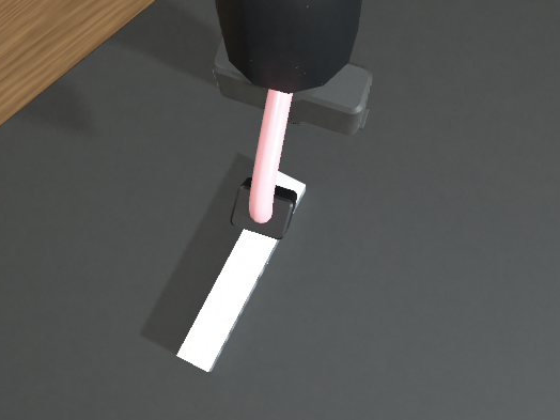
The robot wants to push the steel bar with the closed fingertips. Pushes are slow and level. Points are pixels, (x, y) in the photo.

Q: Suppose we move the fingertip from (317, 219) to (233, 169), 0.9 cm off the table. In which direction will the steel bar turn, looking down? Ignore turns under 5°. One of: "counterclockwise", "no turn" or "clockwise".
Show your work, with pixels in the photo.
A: In the photo, it goes mostly left.
The center of mass is at (243, 270).
The push's line passes above the center of mass.
Pushing left, above the center of mass, turns it counterclockwise.
Answer: counterclockwise
